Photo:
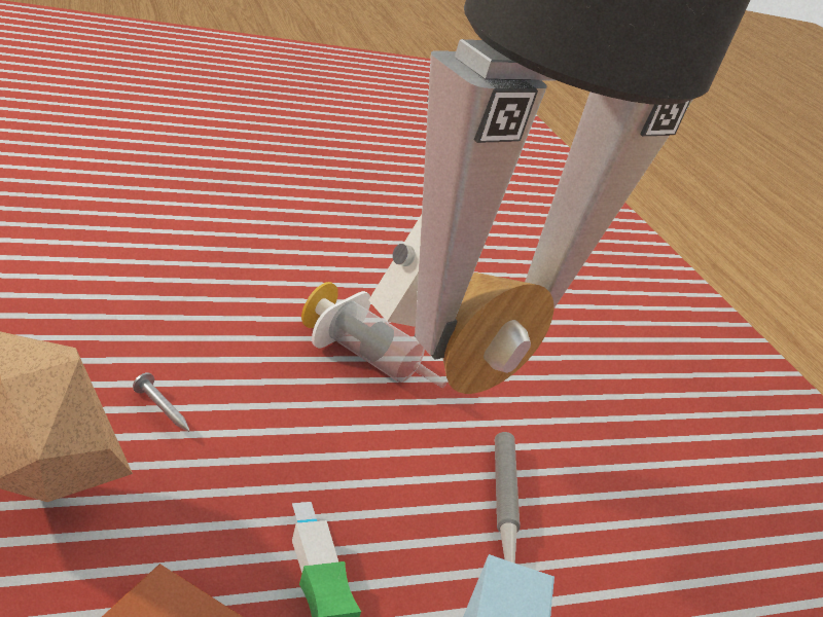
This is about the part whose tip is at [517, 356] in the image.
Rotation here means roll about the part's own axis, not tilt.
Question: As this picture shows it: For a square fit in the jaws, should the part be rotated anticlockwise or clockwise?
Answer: Anticlockwise
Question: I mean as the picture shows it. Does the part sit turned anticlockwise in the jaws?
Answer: No
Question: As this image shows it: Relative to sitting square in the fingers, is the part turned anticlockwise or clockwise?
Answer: Clockwise
